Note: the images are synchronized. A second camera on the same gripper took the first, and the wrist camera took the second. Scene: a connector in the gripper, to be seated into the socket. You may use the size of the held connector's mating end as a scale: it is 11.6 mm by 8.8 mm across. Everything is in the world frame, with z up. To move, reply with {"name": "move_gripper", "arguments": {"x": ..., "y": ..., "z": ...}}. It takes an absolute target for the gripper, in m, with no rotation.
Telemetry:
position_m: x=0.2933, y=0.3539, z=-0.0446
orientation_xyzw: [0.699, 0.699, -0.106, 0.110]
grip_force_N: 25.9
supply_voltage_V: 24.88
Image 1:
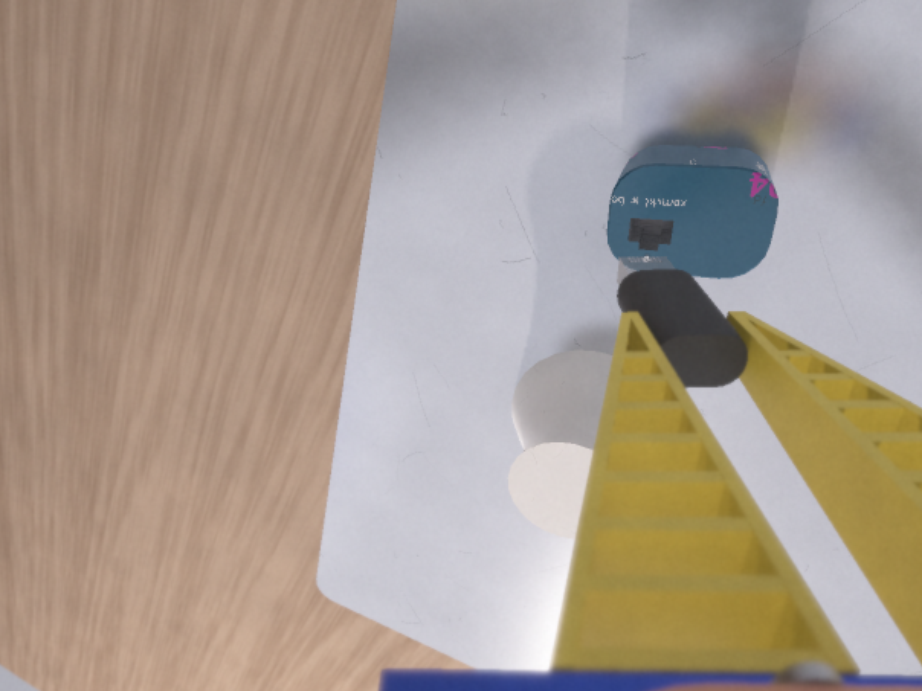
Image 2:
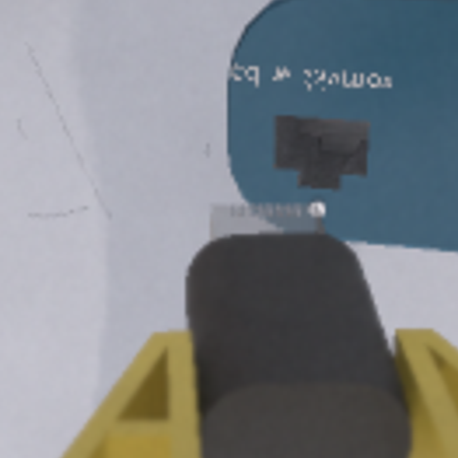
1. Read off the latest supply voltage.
24.88 V
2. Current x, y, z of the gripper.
x=0.2933, y=0.3539, z=-0.0446
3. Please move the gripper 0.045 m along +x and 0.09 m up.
{"name": "move_gripper", "arguments": {"x": 0.3383, "y": 0.3539, "z": 0.0454}}
